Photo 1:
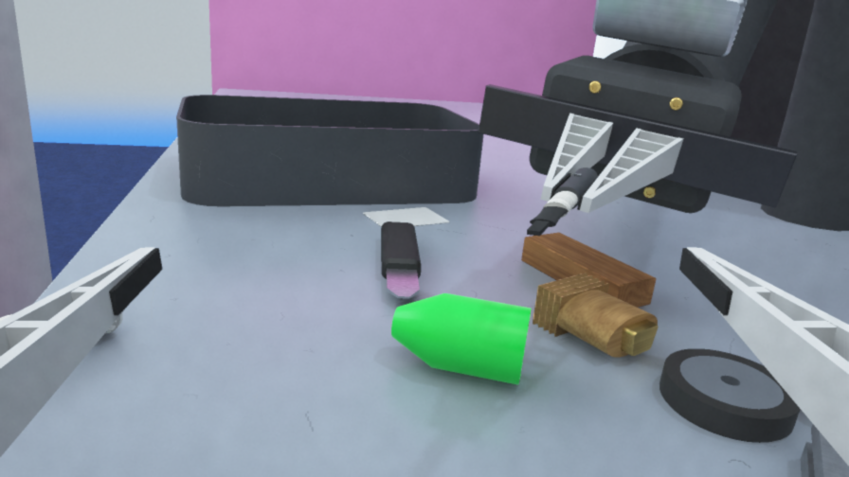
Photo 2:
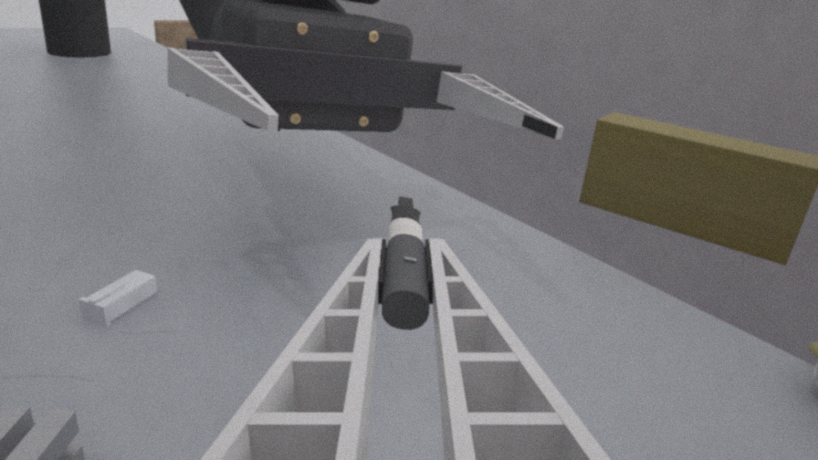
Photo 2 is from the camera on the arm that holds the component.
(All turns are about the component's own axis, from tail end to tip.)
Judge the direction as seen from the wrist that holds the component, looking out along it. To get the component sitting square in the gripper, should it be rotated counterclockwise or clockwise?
counterclockwise

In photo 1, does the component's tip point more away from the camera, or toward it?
toward

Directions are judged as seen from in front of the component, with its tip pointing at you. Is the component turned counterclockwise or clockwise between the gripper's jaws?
counterclockwise
